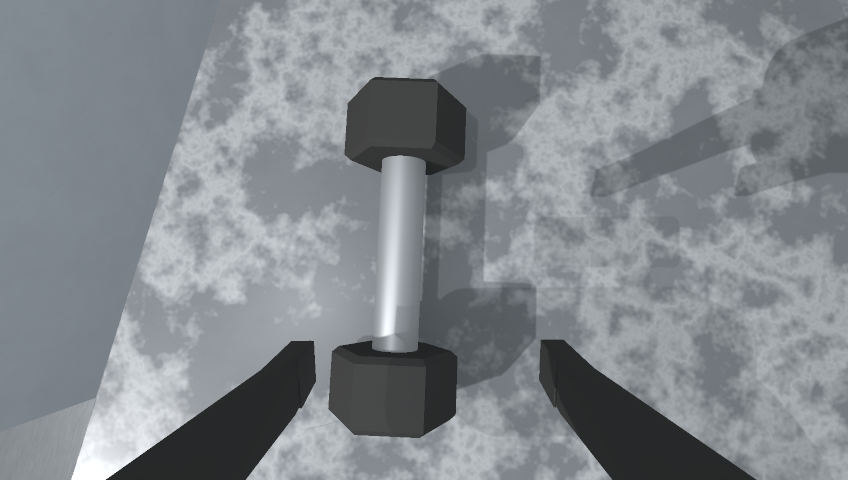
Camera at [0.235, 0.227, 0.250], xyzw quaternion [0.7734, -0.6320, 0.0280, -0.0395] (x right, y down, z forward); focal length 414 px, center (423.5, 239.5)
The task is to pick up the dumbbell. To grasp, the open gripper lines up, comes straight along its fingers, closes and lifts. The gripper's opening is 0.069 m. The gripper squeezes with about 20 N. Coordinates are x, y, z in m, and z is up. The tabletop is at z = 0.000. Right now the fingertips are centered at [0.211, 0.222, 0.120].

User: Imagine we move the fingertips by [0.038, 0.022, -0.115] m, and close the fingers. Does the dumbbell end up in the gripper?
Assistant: Yes
